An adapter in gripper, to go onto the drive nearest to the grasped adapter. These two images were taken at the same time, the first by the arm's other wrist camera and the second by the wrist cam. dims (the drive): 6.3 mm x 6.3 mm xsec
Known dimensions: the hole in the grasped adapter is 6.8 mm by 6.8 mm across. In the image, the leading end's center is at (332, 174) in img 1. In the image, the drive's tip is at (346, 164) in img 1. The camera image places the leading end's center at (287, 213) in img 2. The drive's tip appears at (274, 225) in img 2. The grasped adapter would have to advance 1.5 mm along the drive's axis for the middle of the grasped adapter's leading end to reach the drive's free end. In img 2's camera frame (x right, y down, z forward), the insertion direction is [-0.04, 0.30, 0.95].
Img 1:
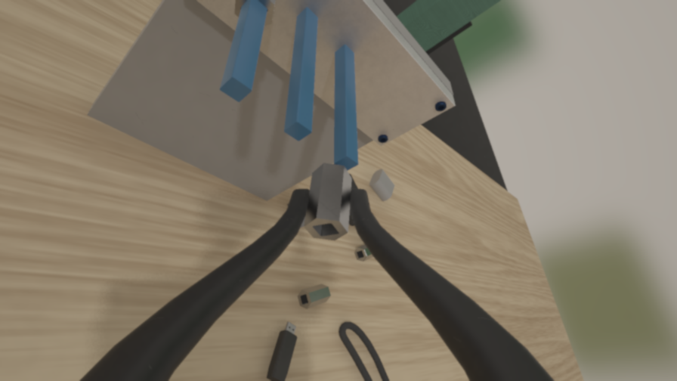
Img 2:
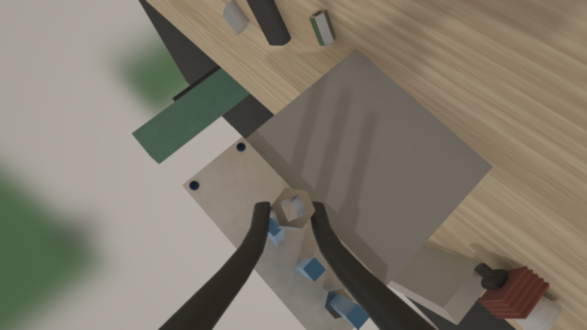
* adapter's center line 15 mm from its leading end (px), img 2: (291, 210)
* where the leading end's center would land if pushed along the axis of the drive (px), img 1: (332, 171)
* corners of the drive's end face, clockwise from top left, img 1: (333, 163), (346, 156), (359, 164), (345, 171)
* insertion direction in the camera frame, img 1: [0.00, -0.84, 0.54]
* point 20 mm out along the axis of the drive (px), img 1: (346, 214)
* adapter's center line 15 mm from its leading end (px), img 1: (328, 209)
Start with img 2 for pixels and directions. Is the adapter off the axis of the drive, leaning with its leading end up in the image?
yes
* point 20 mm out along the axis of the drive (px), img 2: (273, 218)
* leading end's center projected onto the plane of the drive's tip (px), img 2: (287, 214)
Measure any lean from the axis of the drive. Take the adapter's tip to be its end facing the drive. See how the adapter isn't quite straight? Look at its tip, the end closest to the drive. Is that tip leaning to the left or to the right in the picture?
Left
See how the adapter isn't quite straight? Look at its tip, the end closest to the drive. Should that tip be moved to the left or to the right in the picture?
Right
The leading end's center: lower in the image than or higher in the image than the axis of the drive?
higher
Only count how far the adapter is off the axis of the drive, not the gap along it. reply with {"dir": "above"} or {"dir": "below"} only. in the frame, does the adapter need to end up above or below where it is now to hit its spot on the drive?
{"dir": "below"}
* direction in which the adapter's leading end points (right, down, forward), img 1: [0.07, -0.79, 0.60]
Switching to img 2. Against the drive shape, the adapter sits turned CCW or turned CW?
CW
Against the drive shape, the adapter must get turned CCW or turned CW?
CCW
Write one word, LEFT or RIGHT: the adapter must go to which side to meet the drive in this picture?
LEFT
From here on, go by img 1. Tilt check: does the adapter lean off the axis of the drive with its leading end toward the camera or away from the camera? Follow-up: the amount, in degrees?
4° away
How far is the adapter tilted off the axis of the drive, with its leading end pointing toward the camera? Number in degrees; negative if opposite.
-4
